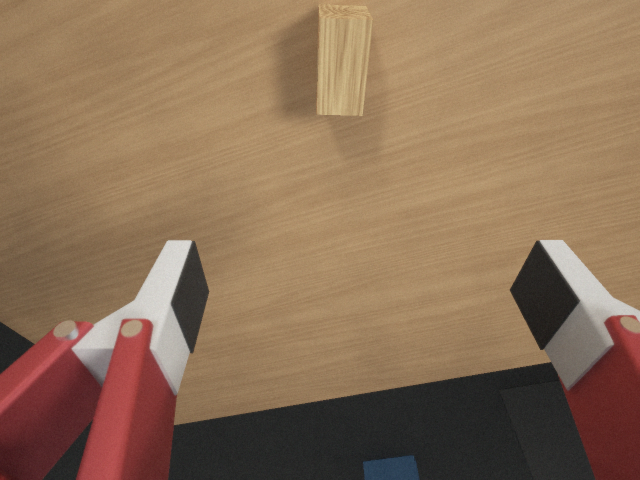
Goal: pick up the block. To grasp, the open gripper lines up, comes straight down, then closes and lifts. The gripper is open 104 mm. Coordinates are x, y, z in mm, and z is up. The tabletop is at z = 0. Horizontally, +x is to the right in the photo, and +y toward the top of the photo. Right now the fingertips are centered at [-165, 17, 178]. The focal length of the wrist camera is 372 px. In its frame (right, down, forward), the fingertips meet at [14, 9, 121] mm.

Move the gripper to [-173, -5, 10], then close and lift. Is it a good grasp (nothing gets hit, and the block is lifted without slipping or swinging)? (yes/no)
no

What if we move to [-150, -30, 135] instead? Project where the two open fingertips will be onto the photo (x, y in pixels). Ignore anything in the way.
[272, 269] and [481, 269]

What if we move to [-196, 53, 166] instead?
[76, 149] and [443, 150]

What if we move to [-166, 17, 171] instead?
[206, 252] and [512, 251]

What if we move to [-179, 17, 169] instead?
[167, 247] and [469, 246]

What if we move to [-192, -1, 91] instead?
[194, 170] and [390, 171]

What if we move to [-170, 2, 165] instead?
[207, 269] and [480, 268]

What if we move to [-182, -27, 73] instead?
[227, 193] and [396, 193]
